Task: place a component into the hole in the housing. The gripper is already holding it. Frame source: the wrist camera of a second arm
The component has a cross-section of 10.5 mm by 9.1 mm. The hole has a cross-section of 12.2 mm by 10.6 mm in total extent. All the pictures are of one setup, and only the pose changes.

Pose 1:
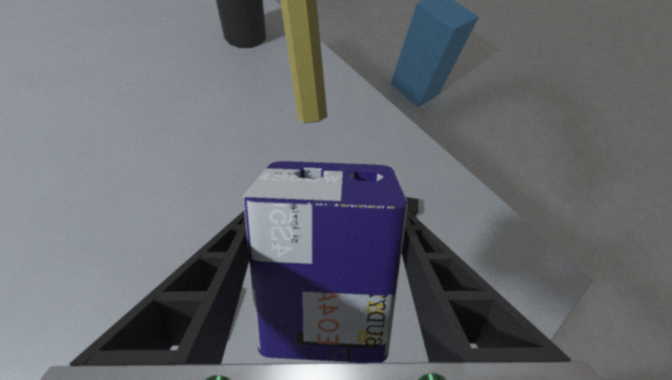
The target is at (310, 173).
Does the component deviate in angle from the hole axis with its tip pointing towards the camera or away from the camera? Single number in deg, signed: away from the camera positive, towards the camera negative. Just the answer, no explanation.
8.3

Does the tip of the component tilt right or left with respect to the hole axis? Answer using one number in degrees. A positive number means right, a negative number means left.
6.7

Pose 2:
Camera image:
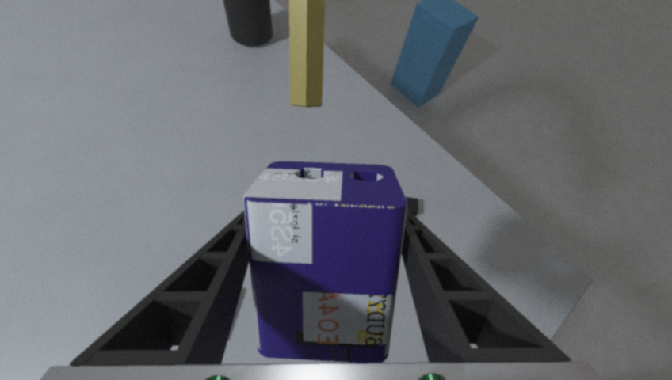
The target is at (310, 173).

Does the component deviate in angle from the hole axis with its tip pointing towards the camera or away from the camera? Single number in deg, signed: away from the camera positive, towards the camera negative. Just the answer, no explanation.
-1.1

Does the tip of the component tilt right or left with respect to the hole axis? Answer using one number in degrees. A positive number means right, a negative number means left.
-1.2

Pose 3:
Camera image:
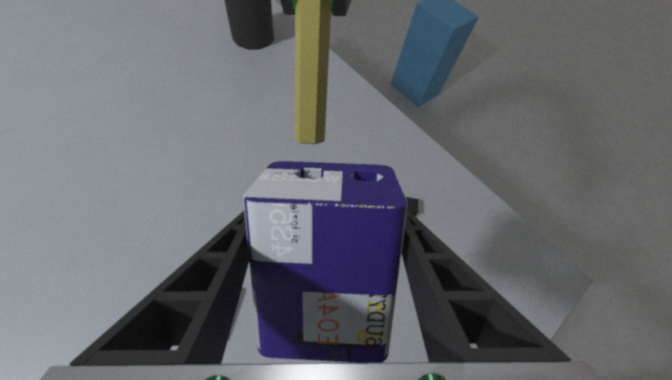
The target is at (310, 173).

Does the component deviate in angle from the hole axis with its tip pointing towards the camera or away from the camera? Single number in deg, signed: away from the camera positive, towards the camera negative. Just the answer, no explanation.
0.7

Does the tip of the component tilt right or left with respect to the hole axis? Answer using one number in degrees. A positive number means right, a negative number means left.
-1.9

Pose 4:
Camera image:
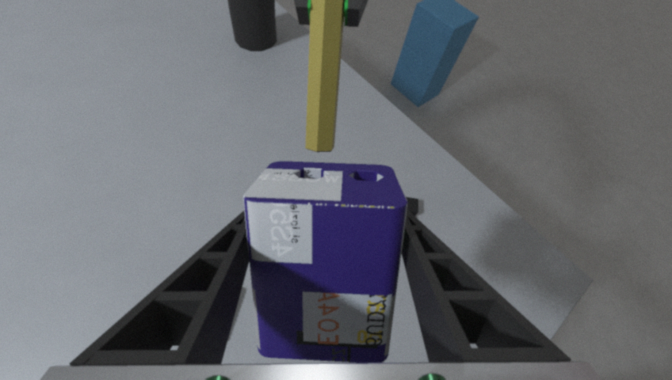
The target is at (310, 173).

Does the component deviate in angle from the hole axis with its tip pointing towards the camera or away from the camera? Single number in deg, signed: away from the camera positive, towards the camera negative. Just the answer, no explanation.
0.3

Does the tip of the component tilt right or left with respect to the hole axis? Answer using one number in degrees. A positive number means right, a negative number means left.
-2.8

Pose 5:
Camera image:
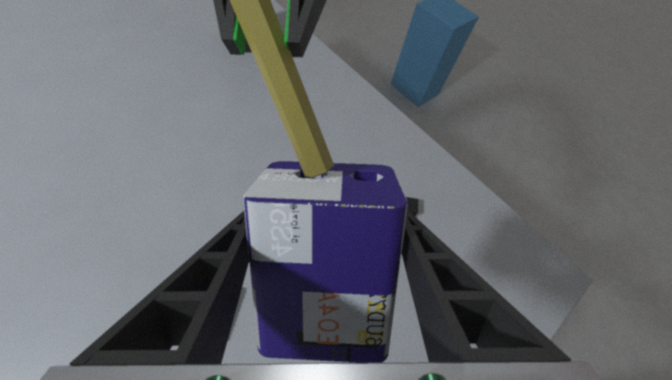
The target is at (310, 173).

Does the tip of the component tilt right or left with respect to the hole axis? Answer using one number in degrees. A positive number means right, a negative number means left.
21.7

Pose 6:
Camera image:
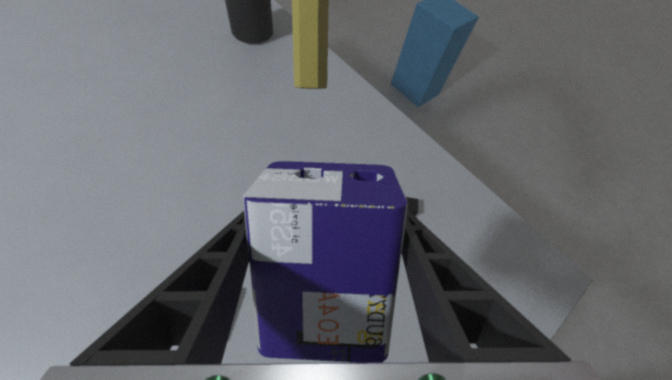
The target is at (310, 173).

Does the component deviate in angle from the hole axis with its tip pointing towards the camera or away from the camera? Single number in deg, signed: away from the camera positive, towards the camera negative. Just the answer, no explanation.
0.0

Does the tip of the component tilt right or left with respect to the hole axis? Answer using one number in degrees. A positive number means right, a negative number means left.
0.0

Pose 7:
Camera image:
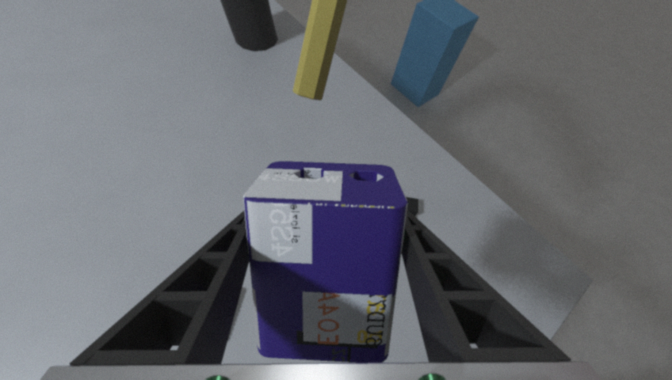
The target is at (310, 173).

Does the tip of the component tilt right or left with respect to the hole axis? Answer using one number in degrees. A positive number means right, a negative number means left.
-14.0
